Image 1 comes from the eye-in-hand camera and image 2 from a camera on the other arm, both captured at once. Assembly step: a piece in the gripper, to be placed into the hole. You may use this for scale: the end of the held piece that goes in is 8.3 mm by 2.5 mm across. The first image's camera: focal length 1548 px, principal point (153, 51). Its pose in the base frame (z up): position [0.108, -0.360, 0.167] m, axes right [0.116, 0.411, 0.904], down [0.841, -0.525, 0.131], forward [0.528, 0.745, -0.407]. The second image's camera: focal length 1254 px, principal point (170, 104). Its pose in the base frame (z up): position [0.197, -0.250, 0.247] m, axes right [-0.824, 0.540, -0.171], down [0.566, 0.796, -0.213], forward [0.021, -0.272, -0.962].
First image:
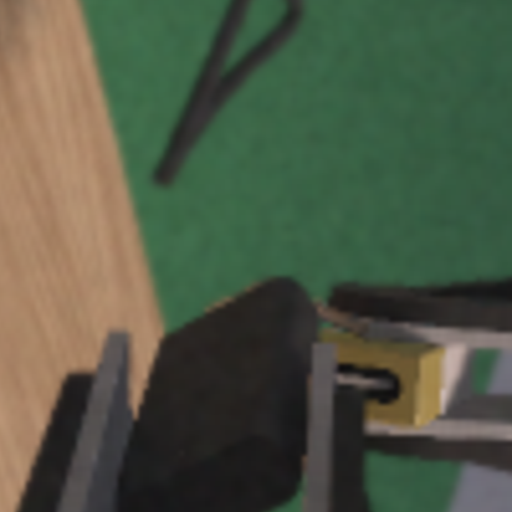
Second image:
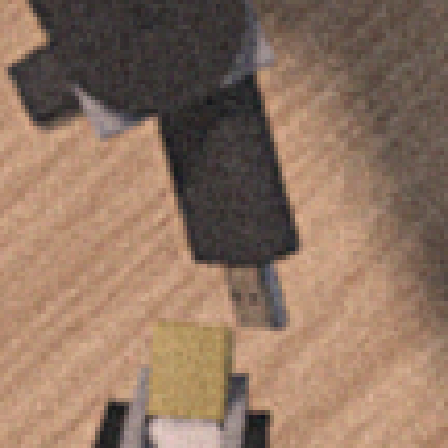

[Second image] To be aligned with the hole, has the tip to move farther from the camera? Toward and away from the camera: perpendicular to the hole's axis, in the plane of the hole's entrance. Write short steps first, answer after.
The second image: tip at (263, 324), hole at (196, 325)
The first image: tip at (244, 302), hole at (353, 381)
Let g be the gap along the axis, d the offset away from the second image's camera, and s the offset to the right in the second image
s ≈ 6.4 mm
In the second image it looks 0.5 mm out along the axis: 1.0 g - 0.03 d = 0.5
In the first image it looks 6.6 mm out along the axis: 0.29 g + 0.87 d - 0.4 s = 6.6
Solving: g = 0.8 mm, d = 10.3 mm
=> No
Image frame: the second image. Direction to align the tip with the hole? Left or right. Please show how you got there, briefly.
Tip at (263, 324), hole at (196, 325)
Gap along the axis ≈ 0.8 mm
Pushed straight in, it lands at (263, 332)
Its miss has a component of 66.5 px right
Scale that way ≈ 10.4 px/mm
Offset = 66.5 / 10.4 = 6.4 mm
=> Left
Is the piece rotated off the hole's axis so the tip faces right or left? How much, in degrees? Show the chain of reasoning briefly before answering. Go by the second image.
Tip at (263, 324)
20 mm back along its center line: (212, 130)
If it were straight, that would be at (274, 127)
The difference has a component of 60.7 px left
At about 9.88 px/mm, that's 60.7 / 9.88 = 6.1 mm
Its back end leans asin(6.1 / 20) = 18° that way, so its tip points right
=> Right, 18°
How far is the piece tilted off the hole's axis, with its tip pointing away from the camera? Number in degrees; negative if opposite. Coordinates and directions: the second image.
16
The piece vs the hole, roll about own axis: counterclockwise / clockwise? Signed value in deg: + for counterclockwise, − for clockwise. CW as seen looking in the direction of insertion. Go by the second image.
32
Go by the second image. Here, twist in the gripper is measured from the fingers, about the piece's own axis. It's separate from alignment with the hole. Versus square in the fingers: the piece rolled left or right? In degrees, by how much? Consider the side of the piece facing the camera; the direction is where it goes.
Right, 32°
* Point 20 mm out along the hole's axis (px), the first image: (283, 408)
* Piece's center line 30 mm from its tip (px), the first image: (214, 457)
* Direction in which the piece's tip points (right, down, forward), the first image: [0.13, -0.22, 0.97]
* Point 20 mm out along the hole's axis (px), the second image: (210, 111)
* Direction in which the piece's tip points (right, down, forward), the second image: [0.26, 0.97, 0.06]
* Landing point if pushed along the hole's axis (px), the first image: (247, 301)
